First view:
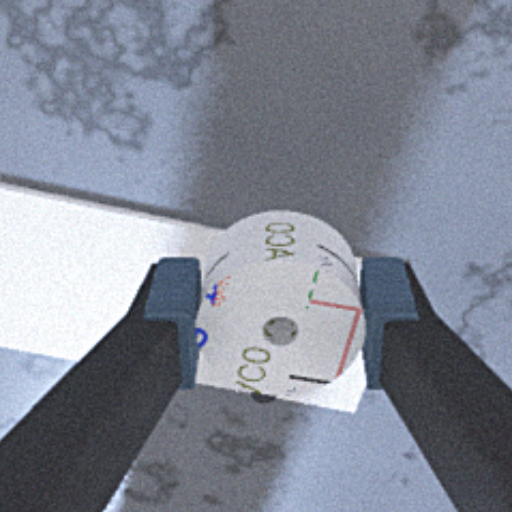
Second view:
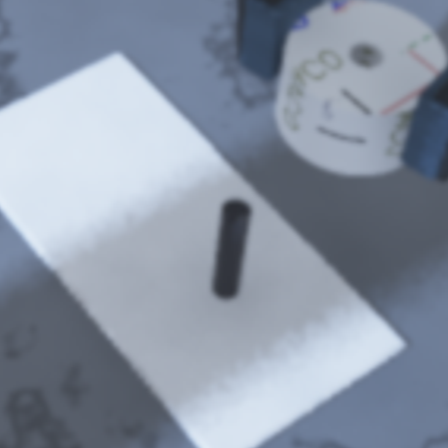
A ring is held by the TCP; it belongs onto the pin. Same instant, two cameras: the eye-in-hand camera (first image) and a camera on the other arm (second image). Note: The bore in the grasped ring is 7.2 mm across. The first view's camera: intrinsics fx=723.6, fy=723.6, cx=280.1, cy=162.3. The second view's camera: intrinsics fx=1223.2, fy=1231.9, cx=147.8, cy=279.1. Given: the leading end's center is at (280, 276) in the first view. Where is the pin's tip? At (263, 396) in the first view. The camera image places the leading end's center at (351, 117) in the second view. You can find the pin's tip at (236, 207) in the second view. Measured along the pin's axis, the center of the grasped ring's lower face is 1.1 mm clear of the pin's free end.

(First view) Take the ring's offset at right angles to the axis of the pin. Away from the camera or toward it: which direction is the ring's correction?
Away from the camera.
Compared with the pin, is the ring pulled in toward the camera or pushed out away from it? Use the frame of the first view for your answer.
Pulled in
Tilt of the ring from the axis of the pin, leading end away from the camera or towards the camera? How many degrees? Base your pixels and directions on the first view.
0 degrees
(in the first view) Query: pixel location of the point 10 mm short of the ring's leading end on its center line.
(280, 304)
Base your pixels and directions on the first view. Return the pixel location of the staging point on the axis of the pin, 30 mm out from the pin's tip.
(260, 503)
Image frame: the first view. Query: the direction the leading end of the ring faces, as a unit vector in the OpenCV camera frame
[0.00, -0.44, 0.90]
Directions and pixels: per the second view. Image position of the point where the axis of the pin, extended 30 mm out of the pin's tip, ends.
(250, 106)
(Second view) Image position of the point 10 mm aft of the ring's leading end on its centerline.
(359, 85)
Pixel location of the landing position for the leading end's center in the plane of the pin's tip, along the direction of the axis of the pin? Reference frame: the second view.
(350, 121)
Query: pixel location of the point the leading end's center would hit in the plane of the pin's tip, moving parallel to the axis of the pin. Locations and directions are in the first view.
(280, 273)
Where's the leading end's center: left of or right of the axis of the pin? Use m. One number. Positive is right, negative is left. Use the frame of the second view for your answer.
0.020
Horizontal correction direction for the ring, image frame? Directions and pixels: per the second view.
left
